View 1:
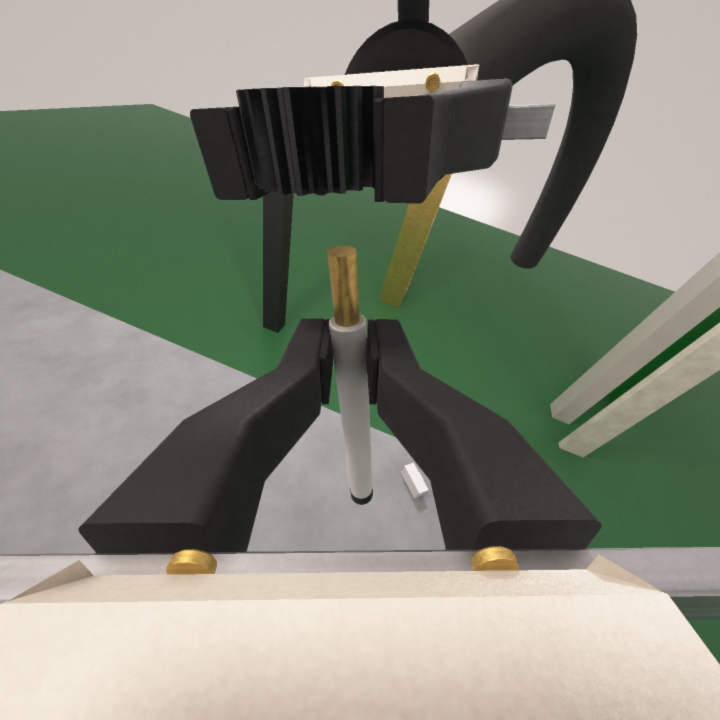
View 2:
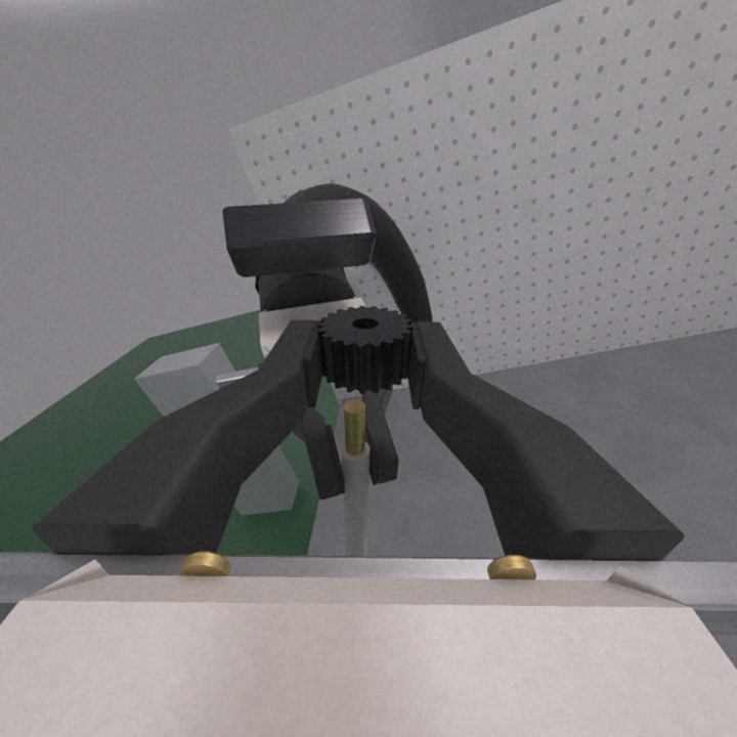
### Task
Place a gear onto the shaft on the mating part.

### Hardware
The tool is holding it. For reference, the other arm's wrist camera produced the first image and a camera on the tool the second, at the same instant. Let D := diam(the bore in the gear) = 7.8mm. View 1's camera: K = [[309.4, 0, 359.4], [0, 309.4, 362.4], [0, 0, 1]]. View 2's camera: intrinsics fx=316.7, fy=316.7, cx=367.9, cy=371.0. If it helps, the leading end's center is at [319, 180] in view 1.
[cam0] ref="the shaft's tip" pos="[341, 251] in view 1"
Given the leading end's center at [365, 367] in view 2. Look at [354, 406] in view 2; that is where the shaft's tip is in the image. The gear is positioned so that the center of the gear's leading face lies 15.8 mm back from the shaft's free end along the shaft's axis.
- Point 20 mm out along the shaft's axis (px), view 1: [334, 157]
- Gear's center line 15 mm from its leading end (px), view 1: [311, 92]
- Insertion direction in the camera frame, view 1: [0.04, 0.76, 0.65]
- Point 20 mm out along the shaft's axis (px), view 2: [354, 356]
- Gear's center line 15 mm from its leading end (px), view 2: [365, 325]
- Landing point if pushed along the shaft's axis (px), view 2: [365, 405]
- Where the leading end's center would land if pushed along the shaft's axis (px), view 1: [327, 250]
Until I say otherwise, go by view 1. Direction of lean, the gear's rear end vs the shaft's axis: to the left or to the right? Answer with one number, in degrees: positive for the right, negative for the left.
+1
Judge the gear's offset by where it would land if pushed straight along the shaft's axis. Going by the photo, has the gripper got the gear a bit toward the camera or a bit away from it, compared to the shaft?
A bit away from the camera, 1.0 mm.
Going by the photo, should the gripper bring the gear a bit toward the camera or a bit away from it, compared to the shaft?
A bit toward the camera, 1.0 mm.
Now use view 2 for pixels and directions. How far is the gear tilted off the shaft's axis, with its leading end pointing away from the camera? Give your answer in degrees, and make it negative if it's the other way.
0
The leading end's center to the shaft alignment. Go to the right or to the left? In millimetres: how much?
Left, 3.7 mm
